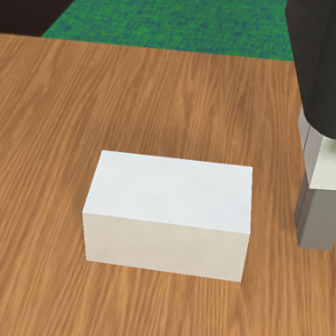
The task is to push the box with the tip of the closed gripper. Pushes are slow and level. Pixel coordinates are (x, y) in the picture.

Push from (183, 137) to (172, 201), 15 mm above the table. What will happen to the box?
It slides along with almost no turn.
